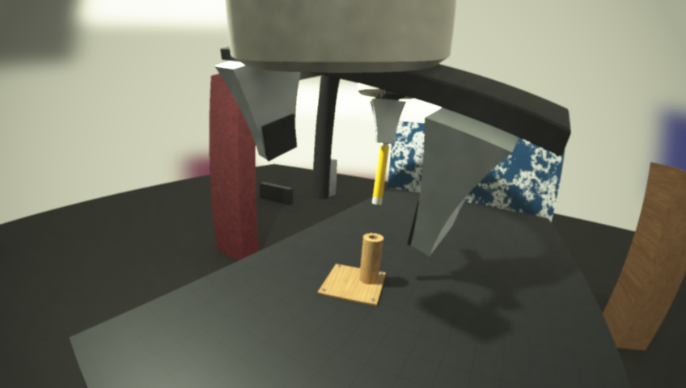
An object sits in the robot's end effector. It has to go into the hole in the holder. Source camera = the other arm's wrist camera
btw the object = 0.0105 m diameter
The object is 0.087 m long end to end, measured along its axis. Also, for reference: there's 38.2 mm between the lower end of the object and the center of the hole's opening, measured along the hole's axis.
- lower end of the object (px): (376, 203)
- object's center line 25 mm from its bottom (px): (379, 182)
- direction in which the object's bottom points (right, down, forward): [-0.10, 0.96, 0.27]
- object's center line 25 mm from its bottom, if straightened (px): (378, 182)

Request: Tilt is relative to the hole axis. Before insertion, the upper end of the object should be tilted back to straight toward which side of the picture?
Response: Left

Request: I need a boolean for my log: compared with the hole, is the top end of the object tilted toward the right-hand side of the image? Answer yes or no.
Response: yes

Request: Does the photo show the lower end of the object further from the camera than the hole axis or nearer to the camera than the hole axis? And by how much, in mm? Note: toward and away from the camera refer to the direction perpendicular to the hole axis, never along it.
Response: Can't tell exactly from this view: somewhere between 3.0 mm nearer and 10.0 mm further. A closer look or another angle would help.
